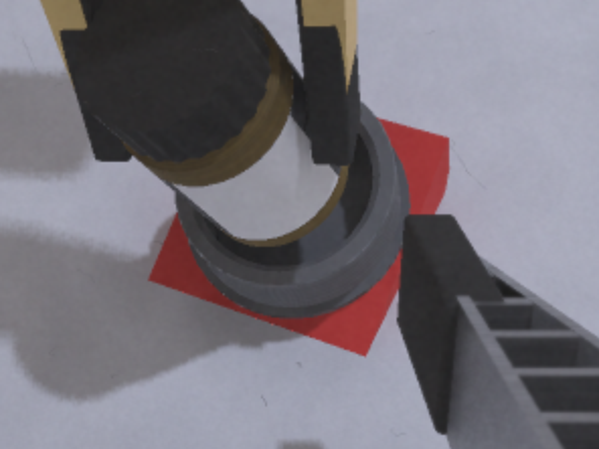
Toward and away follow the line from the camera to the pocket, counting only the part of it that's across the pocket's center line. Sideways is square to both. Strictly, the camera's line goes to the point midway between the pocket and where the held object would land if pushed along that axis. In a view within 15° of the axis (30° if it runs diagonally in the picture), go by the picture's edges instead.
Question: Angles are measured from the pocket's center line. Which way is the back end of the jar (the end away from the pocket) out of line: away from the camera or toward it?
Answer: Away from the camera
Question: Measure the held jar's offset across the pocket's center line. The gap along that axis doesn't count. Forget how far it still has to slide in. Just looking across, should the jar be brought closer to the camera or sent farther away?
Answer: farther away
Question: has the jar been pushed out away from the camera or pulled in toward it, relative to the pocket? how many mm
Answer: pulled in toward the camera, 1.3 mm
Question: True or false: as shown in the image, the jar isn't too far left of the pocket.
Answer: False
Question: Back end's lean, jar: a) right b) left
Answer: b
